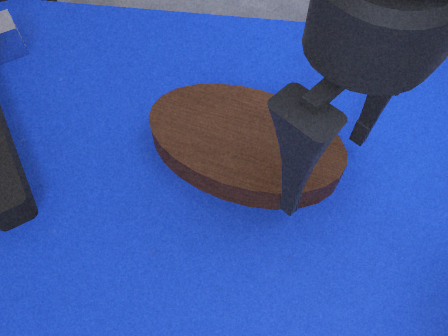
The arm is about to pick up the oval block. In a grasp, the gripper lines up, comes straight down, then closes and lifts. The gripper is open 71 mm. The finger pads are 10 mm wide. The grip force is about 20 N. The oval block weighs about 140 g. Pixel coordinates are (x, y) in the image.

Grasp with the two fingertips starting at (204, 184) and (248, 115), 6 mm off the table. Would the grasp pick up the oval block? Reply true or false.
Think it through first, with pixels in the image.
Way in: a finger hits the oval block at (204, 176).
Answer: false
